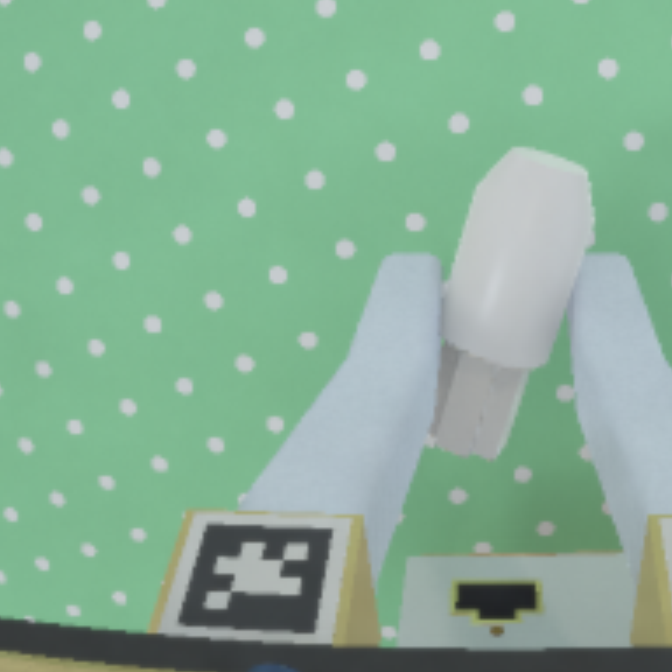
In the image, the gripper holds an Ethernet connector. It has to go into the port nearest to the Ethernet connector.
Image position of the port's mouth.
(496,596)
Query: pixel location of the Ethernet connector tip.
(462,438)
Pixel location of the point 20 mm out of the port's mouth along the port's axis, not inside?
(495,485)
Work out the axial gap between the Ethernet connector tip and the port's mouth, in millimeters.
26.5 mm
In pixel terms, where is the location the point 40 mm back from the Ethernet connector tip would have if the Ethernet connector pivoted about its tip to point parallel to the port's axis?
(456,159)
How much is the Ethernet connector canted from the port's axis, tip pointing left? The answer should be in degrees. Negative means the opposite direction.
17
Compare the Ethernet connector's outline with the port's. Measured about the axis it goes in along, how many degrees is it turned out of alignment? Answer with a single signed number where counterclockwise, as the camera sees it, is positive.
-17 degrees
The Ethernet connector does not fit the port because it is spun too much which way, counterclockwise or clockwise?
clockwise
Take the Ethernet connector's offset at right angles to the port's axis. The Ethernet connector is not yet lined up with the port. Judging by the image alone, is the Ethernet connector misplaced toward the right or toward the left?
Toward the left
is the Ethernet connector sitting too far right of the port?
no
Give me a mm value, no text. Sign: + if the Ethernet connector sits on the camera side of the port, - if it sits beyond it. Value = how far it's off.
-2.4
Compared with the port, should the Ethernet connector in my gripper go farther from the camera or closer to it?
It should go closer to the camera.
